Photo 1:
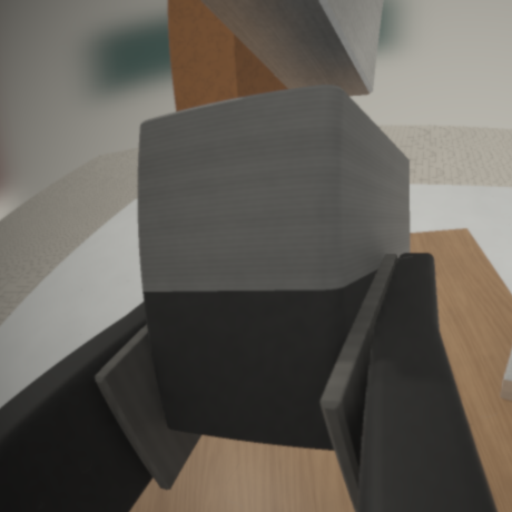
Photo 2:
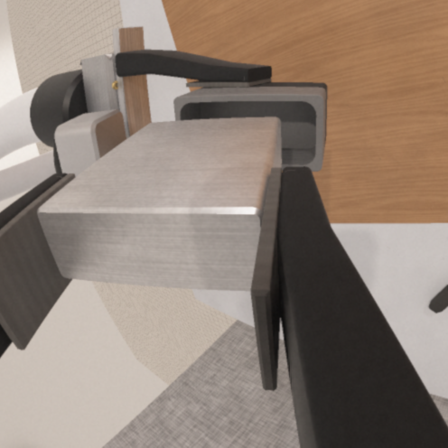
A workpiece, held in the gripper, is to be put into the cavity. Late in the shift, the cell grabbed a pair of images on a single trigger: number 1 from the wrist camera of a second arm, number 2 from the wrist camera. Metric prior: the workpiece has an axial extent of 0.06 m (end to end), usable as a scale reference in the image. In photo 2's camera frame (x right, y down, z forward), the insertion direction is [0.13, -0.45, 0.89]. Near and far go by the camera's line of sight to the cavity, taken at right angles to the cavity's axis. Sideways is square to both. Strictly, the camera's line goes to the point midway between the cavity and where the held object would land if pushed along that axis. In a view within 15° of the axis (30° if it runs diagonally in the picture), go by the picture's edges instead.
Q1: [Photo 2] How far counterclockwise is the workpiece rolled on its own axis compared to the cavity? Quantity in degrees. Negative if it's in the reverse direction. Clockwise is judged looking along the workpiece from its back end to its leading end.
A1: 0
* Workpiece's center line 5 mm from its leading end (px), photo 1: x=301, y=23

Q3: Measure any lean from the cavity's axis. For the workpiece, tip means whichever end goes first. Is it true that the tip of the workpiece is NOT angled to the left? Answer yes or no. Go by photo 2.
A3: no

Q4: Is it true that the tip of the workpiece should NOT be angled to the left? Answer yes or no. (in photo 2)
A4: yes
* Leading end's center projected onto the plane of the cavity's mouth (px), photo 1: x=290, y=133
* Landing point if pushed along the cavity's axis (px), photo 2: x=227, y=131

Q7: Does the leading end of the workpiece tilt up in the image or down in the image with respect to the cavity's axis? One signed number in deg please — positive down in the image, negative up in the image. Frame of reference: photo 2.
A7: -1
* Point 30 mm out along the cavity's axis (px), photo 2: x=217, y=160

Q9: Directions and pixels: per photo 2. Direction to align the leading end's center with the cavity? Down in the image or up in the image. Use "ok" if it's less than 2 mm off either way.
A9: ok
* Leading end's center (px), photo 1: x=296, y=47
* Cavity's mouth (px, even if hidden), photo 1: x=308, y=141
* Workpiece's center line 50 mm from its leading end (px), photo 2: x=158, y=223
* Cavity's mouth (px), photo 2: x=245, y=132
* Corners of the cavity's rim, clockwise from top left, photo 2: x=178, y=103, x=316, y=101, x=315, y=165, x=185, y=161
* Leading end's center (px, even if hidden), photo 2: x=213, y=143

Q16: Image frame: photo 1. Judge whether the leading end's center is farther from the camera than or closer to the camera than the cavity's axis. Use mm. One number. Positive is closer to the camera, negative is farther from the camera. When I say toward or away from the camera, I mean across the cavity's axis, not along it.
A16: 6.2

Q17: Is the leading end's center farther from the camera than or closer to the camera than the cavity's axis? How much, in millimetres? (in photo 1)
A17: Closer, 6.2 mm
